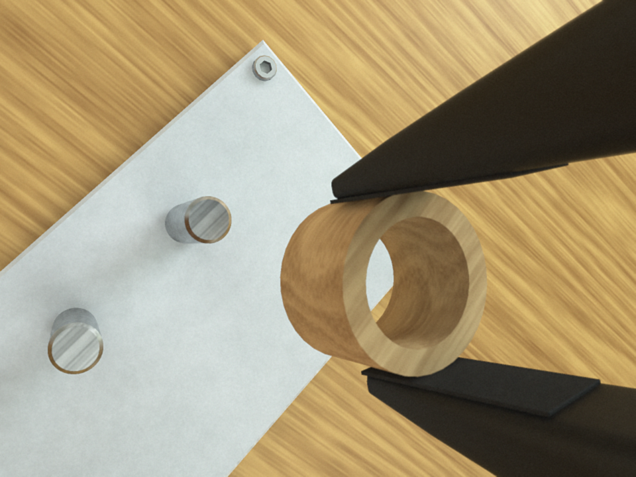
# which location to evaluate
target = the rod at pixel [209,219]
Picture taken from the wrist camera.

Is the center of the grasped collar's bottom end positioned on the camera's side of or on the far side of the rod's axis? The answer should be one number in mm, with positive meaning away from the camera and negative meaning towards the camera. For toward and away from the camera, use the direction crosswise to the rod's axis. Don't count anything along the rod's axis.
22

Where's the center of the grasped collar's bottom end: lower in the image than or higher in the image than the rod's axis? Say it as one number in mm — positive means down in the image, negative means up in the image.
10

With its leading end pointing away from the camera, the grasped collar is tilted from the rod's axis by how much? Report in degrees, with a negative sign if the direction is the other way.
-8

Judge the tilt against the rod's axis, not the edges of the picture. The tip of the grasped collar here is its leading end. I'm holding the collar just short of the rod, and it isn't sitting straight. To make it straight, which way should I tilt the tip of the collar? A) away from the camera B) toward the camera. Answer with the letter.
A

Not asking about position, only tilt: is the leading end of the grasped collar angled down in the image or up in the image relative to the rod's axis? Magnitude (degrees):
Down, 2 degrees
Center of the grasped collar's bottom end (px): [349, 278]
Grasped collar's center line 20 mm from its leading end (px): [420, 282]
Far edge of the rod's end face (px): [229, 220]
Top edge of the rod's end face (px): [209, 199]
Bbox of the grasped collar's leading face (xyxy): [279, 201, 409, 357]
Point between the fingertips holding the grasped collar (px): [372, 280]
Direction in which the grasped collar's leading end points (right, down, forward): [-0.51, 0.03, 0.86]
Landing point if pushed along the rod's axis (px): [310, 273]
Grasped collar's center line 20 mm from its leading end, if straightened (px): [405, 286]
